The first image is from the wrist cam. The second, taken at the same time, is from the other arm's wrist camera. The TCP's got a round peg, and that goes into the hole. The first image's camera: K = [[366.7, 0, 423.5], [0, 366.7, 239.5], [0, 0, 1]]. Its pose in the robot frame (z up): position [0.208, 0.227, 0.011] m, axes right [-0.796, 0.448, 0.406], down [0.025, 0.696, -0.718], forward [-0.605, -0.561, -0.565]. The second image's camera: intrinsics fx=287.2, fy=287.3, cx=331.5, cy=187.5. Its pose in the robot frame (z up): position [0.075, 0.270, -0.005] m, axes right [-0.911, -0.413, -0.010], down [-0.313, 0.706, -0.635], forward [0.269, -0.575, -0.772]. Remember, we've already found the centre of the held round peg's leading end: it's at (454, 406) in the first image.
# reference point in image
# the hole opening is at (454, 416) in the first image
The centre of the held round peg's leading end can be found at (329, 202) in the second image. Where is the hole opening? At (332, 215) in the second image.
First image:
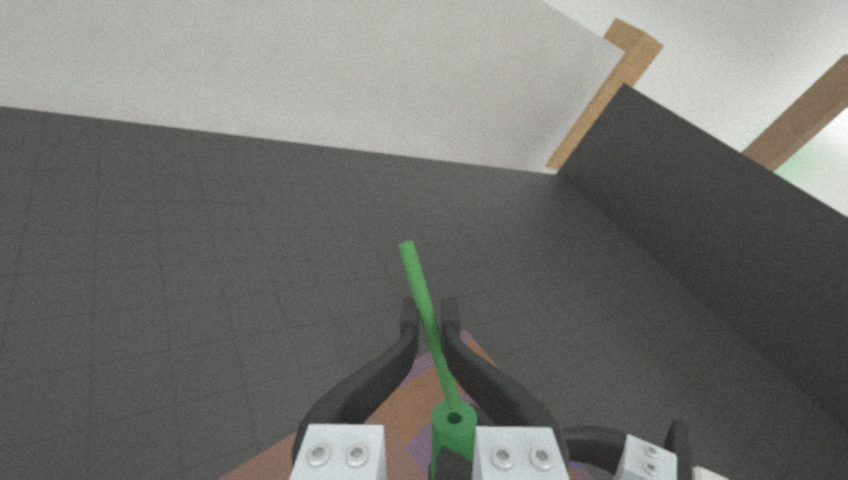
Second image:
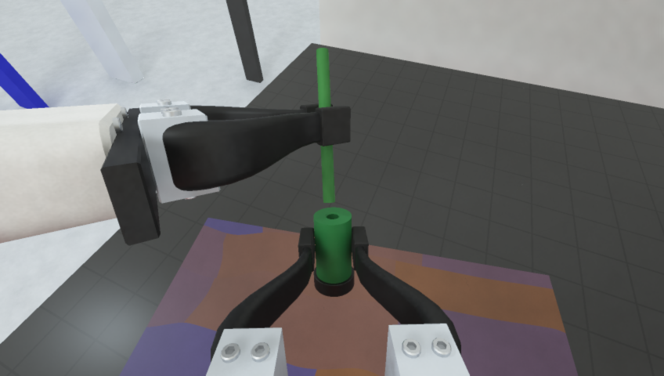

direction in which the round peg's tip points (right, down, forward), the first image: [0.27, 0.93, 0.23]
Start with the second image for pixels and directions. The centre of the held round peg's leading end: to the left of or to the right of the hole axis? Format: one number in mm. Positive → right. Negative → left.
-1.4
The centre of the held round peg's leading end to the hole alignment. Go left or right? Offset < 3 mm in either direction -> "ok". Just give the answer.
ok
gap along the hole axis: 7.7 mm
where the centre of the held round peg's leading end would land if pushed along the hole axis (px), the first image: (454, 420)
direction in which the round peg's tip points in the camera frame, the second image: [0.04, 1.00, 0.08]
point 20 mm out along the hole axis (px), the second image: (331, 177)
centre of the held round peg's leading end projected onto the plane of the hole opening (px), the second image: (329, 216)
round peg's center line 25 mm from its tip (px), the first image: (438, 352)
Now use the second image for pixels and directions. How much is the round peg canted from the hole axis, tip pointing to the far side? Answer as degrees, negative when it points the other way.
-18
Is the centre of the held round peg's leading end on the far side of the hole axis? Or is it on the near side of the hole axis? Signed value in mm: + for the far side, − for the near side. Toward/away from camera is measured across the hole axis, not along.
-0.7
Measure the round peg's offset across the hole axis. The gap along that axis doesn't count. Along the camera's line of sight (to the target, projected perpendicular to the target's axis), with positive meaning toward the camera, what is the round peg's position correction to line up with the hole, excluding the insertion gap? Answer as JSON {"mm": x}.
{"mm": -0.7}
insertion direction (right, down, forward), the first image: [0.00, 0.92, 0.38]
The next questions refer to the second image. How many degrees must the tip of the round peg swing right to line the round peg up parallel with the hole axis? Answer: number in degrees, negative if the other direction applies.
-1
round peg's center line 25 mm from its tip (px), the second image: (326, 149)
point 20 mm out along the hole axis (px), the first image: (455, 379)
